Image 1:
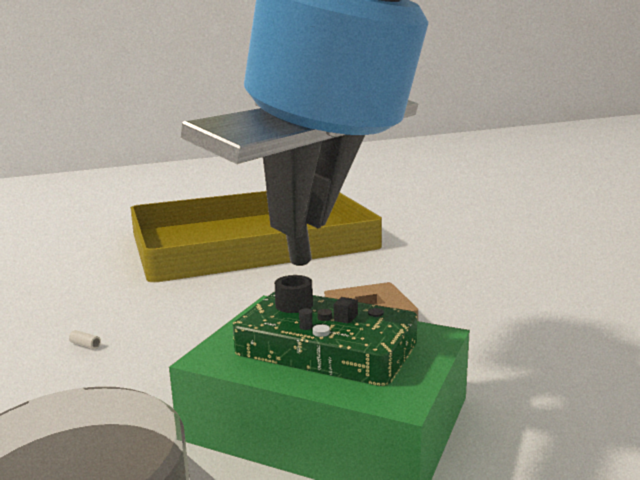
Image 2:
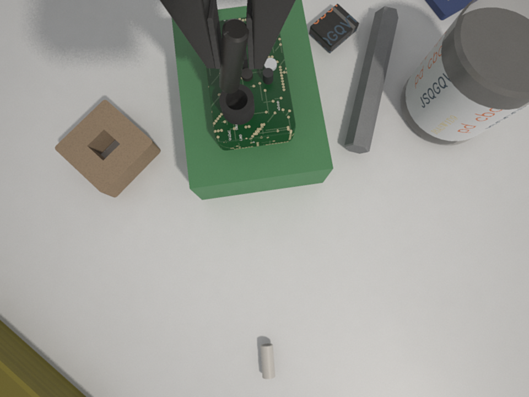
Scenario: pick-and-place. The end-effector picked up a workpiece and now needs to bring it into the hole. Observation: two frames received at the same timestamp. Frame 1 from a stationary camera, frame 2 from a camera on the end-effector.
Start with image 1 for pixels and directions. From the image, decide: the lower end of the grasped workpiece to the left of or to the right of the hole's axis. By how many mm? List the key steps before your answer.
Tip at [301, 261], hole at [293, 281]
Gap along the axis ≈ 9.0 mm
Pushed straight in, it lands at [302, 280]
Its miss has a component of 8.6 px to the right
Scale that way ≈ 2.27 px/mm
Offset = 8.6 / 2.27 = 3.8 mm
=> right, 3.8 mm
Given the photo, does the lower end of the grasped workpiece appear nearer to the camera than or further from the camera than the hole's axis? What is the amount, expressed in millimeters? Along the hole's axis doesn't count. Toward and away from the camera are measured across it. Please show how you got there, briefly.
Image 1: tip at [301, 261], hole at [293, 281]
Image 2: tip at [229, 85], hole at [236, 99]
Let g be the gap along the axis, d the offset away from image 1's camera, and s the offset to the right in image 1
s ≈ 3.8 mm
In image 1 it looks 8.5 mm out along the axis: 0.93 g + 0.38 d = 8.5
In image 2 it looks -2.1 mm across the axis (right is positive): -0.91 d - 0.41 s = -2.1
Solving: g = 8.9 mm, d = 0.6 mm
=> further, 0.6 mm
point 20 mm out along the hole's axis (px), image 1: [291, 238]
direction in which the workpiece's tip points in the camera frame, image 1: [0.11, 0.89, 0.45]
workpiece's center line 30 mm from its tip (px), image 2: [233, 45]
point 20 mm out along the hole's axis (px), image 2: [232, 77]
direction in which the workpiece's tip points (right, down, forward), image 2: [-0.17, 0.18, 0.97]
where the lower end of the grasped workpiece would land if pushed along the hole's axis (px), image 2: [231, 94]
